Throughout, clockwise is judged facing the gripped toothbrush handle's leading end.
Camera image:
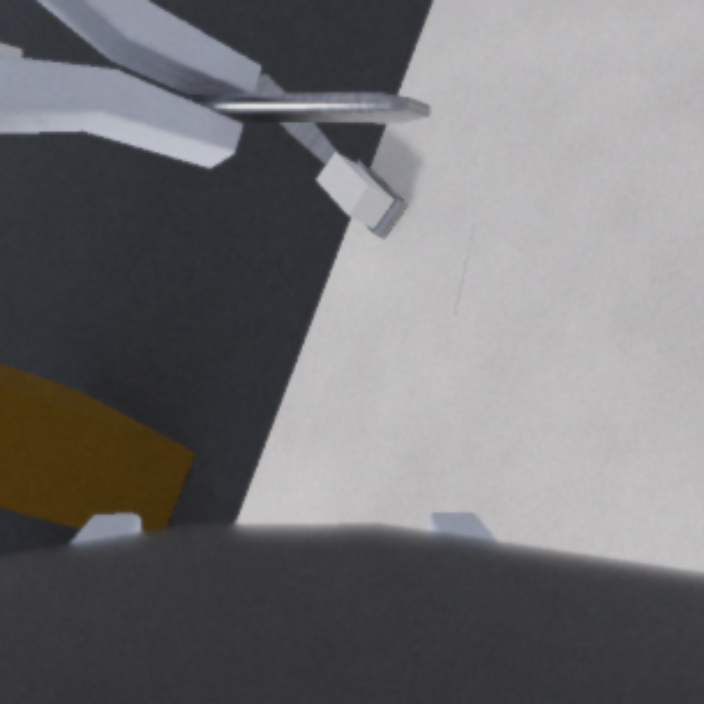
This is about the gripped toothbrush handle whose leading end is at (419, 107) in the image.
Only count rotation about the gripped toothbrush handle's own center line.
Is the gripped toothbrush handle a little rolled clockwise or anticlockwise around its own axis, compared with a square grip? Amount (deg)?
Anticlockwise, 17°
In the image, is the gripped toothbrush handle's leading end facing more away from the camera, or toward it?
Toward
